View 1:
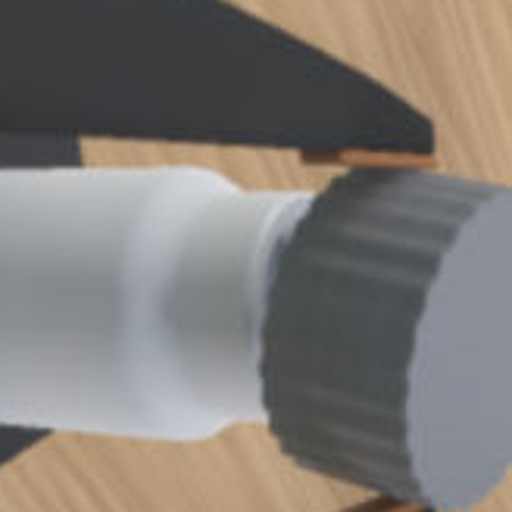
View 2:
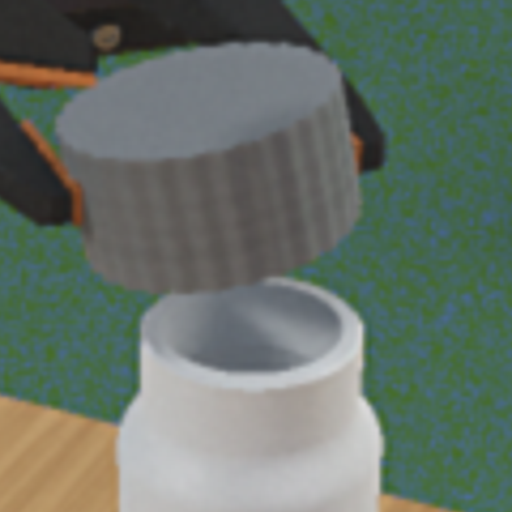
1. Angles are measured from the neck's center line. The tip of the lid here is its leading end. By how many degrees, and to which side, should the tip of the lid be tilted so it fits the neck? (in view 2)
11° to the left
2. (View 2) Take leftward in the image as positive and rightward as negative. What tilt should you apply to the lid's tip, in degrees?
11°
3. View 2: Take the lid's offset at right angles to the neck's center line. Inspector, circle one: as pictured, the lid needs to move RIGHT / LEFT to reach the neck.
Right
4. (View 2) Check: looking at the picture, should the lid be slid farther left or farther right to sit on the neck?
Farther right
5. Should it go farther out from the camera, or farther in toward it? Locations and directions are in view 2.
Farther in toward the camera, 8 mm.
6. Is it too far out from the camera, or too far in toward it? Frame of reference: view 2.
Too far out from the camera, 8 mm.
